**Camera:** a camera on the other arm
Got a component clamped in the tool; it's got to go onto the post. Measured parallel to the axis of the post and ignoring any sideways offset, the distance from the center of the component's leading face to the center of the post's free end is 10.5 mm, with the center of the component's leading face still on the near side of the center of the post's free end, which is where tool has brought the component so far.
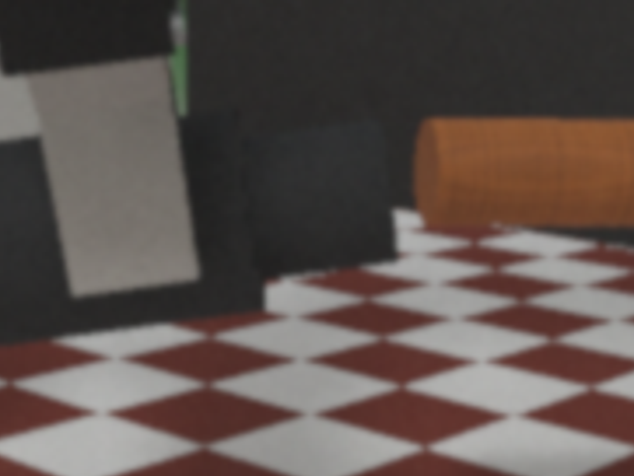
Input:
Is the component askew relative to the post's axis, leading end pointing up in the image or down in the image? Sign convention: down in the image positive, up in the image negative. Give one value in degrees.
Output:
-7.9
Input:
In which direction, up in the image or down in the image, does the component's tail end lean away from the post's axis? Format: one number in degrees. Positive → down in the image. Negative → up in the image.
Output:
7.9
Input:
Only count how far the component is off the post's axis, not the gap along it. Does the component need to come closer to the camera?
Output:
No.
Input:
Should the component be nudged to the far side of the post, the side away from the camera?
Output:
Yes
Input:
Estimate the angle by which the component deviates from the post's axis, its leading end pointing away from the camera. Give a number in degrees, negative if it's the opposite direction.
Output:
-9.7
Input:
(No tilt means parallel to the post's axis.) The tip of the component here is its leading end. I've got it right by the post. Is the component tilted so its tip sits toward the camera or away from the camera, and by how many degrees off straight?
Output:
Tip toward the camera, 9.7°
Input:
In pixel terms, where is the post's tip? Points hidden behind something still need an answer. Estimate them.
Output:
(426, 172)
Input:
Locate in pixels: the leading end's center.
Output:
(389, 191)
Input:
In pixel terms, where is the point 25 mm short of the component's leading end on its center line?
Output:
(241, 211)
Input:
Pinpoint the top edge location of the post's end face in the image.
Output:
(427, 118)
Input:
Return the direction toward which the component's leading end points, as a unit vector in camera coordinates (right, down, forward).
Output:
[0.99, -0.13, -0.01]
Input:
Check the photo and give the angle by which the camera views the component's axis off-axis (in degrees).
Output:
88.0
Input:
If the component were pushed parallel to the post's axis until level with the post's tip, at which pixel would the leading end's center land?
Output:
(450, 191)
